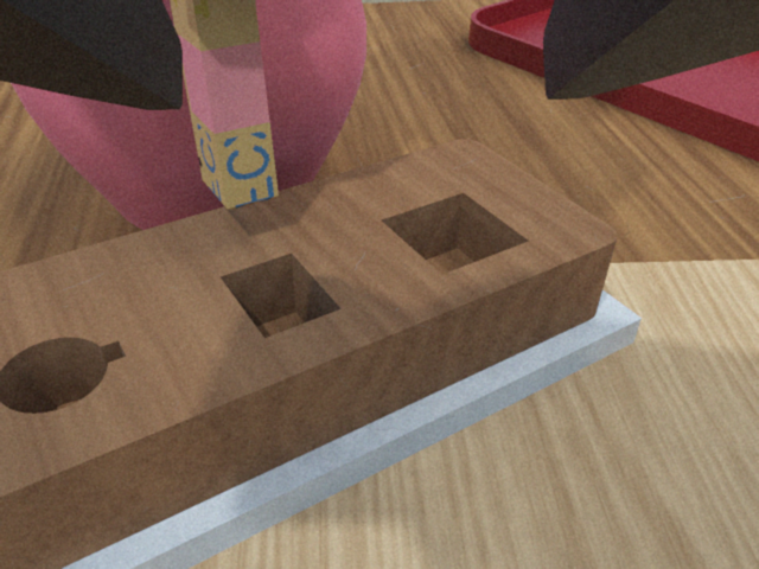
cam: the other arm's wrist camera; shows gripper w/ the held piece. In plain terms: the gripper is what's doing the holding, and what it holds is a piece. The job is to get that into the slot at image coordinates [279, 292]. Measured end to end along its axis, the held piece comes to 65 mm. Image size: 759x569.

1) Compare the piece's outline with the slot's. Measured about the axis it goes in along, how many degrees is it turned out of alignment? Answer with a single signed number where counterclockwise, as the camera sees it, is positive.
-2.9 degrees

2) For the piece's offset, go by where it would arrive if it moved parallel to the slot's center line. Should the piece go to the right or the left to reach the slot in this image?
The right

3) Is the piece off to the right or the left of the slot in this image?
The left

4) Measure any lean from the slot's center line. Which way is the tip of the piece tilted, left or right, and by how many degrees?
Right, 1.7 degrees

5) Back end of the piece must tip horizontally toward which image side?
Right

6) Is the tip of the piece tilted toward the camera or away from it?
toward

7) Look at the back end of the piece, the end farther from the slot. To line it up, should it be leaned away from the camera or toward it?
Toward it

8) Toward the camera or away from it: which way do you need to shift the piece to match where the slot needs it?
Toward

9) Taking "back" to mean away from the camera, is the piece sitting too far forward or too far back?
too far back

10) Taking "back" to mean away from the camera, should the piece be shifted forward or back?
forward
